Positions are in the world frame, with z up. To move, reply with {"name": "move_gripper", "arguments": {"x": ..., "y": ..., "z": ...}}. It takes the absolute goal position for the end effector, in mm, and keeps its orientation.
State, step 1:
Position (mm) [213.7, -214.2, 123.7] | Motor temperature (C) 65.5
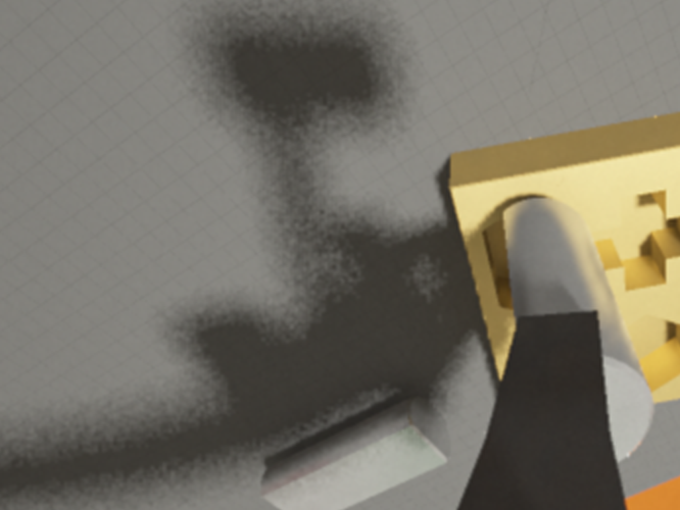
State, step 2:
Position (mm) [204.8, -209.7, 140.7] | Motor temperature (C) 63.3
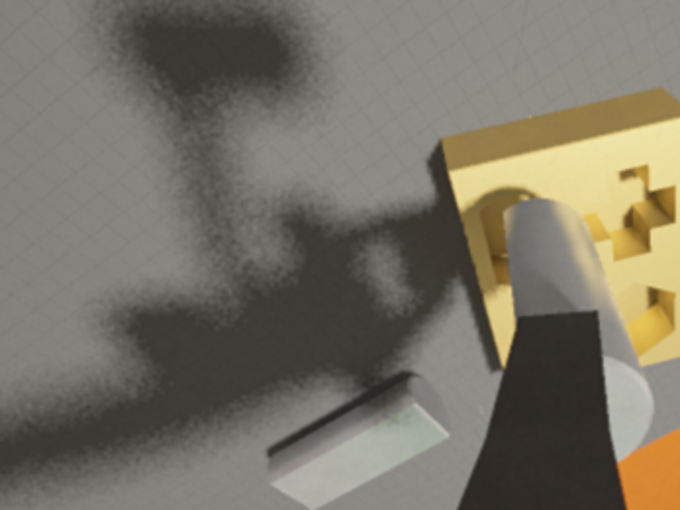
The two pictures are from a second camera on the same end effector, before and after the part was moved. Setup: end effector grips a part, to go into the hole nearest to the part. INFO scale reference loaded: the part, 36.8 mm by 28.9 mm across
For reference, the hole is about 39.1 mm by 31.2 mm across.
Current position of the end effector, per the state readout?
[204.8, -209.7, 140.7]
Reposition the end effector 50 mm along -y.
{"name": "move_gripper", "arguments": {"x": 204.8, "y": -259.7, "z": 140.7}}
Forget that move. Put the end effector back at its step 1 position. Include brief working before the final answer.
Now at [204.8, -209.7, 140.7]
Move by [8.9, -4.5, -17.0]
x: 204.8 + 8.9 = 213.7
y: -209.7 - 4.5 = -214.2
z: 140.7 - 17.0 = 123.7
=> {"name": "move_gripper", "arguments": {"x": 213.7, "y": -214.2, "z": 123.7}}
